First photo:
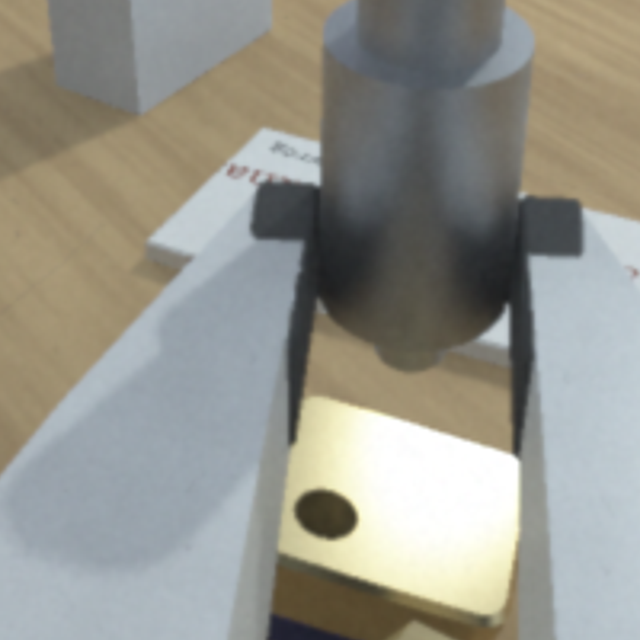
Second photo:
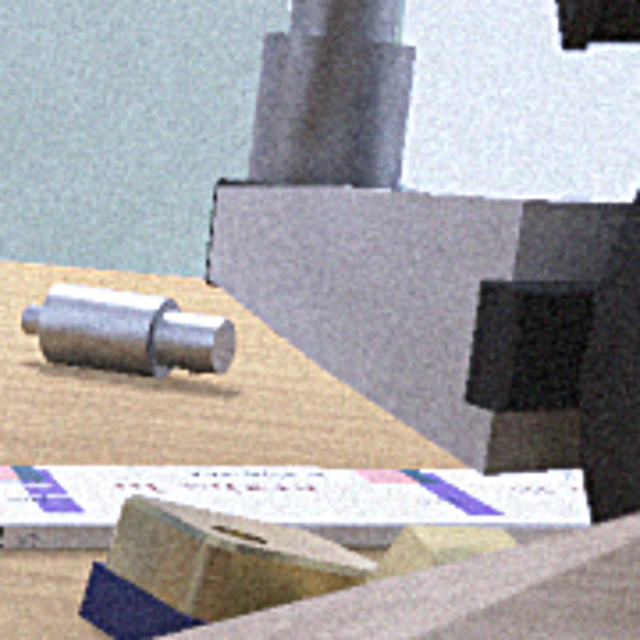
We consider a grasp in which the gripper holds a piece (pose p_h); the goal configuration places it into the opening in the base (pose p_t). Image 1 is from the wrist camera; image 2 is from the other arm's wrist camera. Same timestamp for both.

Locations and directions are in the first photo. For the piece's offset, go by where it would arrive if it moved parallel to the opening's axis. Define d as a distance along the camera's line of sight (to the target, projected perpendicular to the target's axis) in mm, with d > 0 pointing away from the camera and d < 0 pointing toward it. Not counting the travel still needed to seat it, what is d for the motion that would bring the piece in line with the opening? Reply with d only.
-2.8

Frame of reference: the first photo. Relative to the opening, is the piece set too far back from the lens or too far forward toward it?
Too far back from the lens, 2.8 mm.

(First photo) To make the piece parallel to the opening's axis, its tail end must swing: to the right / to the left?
right

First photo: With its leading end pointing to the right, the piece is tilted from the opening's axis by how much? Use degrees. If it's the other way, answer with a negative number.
12

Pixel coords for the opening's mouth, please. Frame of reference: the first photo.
(326, 513)

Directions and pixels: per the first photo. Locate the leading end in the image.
(410, 349)

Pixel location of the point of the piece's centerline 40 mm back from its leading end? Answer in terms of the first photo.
(427, 64)

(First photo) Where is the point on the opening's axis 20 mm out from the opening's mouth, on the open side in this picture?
(360, 415)

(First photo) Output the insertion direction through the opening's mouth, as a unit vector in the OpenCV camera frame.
[-0.26, 0.81, 0.52]

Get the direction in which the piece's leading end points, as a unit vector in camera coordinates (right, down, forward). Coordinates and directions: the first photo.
[-0.05, 0.84, 0.53]

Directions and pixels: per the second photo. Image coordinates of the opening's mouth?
(238, 534)

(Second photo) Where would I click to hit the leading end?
(304, 336)

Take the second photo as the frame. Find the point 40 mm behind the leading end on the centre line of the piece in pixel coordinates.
(337, 64)

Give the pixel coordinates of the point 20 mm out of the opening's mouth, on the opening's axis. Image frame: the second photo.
(276, 405)

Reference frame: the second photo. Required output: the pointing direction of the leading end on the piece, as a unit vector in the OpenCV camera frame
[-0.10, 0.97, 0.24]

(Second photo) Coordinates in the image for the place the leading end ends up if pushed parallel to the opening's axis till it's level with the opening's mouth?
(247, 533)

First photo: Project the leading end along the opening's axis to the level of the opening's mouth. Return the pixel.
(353, 507)

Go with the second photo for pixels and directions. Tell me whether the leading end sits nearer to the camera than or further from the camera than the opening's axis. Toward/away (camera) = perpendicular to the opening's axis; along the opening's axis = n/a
further
